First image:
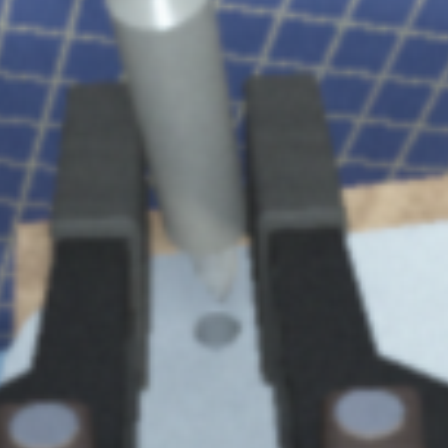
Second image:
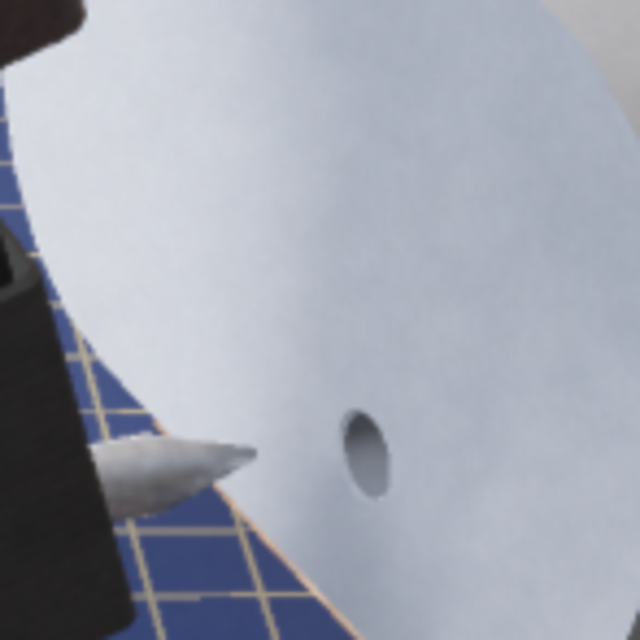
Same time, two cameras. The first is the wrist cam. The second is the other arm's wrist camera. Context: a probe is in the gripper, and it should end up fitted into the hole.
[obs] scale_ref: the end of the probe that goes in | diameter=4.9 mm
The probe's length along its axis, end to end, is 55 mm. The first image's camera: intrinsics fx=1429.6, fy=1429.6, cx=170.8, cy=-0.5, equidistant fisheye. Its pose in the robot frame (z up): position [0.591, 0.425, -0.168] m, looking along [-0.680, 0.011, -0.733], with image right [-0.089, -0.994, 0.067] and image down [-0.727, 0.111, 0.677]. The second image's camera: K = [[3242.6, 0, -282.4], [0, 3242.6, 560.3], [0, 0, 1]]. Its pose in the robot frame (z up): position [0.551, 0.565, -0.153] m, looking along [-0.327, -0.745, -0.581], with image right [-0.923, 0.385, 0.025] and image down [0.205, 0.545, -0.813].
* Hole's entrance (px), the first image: (216, 327)
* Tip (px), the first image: (223, 300)
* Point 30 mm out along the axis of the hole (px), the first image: (198, 169)
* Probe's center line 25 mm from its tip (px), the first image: (197, 176)
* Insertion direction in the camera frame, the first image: [0.09, 0.73, 0.68]
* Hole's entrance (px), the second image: (363, 457)
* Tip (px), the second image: (254, 453)
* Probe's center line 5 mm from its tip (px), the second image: (186, 467)
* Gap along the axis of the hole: 7.3 mm
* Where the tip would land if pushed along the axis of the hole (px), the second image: (356, 430)
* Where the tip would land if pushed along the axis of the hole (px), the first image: (227, 335)
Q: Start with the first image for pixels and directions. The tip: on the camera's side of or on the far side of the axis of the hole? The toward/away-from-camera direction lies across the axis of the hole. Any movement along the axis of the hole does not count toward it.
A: Camera's side
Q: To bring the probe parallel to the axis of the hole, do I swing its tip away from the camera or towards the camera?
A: Towards
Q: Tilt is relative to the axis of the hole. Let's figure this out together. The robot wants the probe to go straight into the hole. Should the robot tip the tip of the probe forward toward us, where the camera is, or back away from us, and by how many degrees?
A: Forward toward us, 3.7 degrees.
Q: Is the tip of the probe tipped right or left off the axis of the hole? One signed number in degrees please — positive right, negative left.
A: 3.0
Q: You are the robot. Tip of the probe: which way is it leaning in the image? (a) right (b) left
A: a
